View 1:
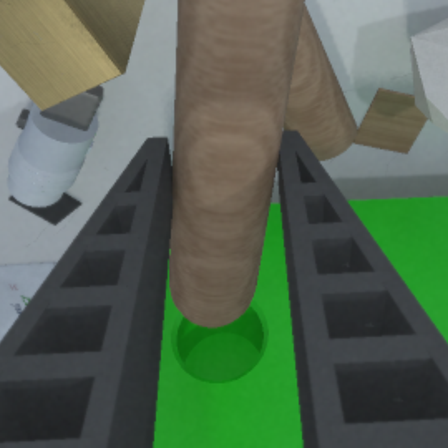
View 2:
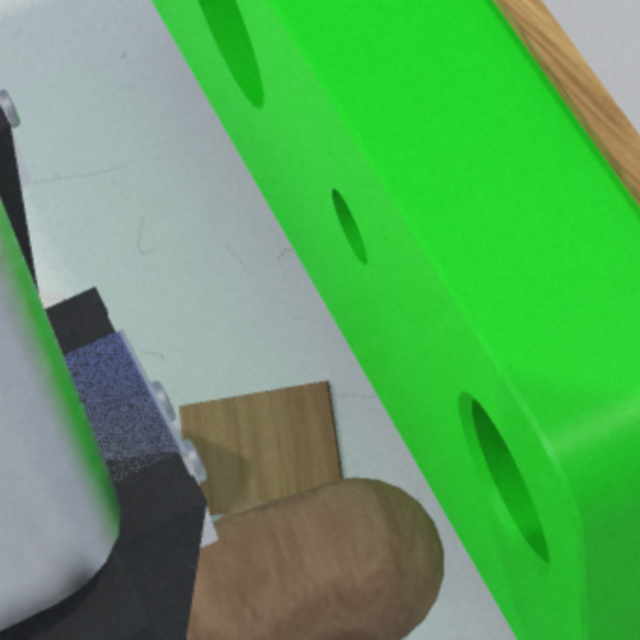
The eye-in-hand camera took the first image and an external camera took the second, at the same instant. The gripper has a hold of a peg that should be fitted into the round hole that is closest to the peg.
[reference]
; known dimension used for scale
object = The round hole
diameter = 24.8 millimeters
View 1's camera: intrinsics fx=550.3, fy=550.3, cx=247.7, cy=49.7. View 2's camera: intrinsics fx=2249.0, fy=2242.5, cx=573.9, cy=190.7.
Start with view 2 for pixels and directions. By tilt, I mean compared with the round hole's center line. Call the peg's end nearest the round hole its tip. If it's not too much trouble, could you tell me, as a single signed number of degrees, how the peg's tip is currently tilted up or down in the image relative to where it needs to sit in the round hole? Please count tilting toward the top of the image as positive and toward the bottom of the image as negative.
-6°
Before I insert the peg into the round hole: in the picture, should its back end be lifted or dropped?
Dropped
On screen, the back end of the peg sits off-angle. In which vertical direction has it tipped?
Up
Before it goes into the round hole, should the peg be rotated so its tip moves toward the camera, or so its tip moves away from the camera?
It should be rotated so its tip moves away from the camera.
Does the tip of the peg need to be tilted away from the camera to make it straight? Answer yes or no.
yes
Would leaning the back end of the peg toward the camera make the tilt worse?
No
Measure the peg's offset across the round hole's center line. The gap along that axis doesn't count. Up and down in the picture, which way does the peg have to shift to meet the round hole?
Up
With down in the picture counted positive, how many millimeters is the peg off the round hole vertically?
2.7 mm
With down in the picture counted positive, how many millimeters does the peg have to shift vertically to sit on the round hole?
-2.7 mm
